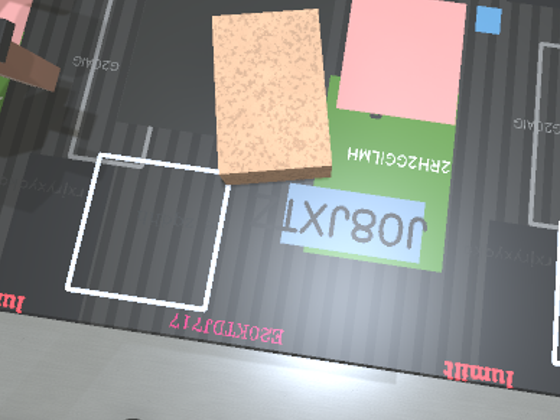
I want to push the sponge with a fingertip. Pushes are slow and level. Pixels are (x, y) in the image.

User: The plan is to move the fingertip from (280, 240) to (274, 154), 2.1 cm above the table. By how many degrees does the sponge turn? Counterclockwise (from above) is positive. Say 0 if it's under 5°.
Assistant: 0
